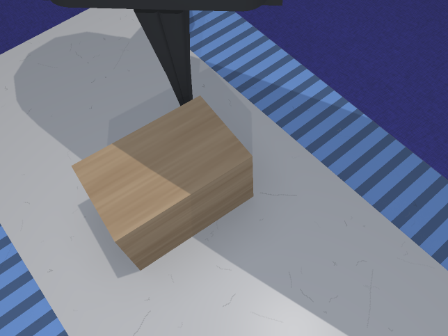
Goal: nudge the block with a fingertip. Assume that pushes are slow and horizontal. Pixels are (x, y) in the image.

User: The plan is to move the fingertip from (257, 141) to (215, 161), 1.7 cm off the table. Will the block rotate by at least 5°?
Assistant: No.
